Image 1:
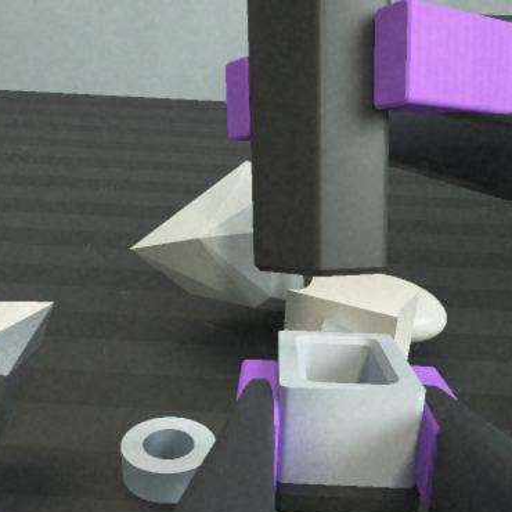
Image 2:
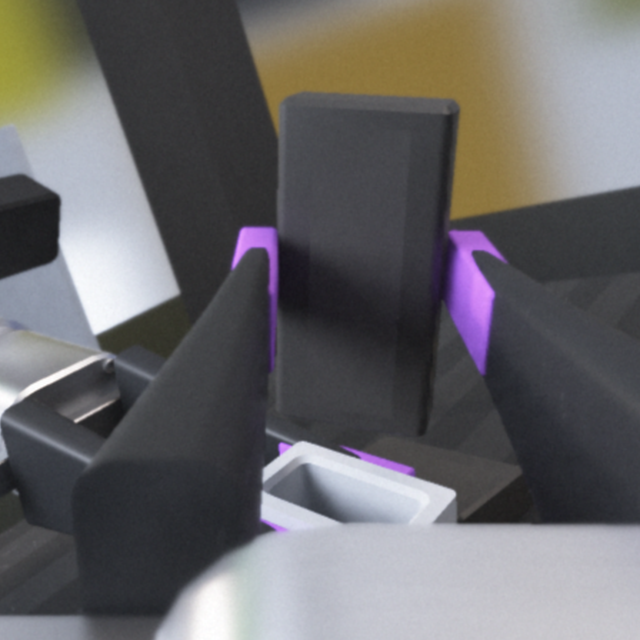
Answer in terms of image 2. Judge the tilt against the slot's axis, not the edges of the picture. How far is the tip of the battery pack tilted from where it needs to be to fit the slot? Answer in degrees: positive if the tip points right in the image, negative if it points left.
-7°
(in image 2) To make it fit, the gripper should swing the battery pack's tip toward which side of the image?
Right
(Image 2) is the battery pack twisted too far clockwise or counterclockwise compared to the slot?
counterclockwise
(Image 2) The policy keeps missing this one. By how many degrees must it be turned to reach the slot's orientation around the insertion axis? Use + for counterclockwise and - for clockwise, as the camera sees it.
-21°
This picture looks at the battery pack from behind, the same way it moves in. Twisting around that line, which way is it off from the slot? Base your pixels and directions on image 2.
Counterclockwise.
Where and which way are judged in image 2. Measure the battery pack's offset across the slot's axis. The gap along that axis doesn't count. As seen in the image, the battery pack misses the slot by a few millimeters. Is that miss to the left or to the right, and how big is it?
To the right, 4.4 mm
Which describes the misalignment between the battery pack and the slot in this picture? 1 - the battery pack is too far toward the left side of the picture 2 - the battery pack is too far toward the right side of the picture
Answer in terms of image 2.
2
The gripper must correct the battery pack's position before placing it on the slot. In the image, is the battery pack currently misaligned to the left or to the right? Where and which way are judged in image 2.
To the right
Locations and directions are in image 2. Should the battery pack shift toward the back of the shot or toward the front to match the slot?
Toward the front
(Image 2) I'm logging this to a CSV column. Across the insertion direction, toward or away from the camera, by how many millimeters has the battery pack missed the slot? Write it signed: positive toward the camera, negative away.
-5.8
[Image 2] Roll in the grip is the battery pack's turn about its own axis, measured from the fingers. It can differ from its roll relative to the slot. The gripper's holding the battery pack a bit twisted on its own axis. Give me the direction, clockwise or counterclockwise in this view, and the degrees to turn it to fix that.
Counterclockwise, 17°
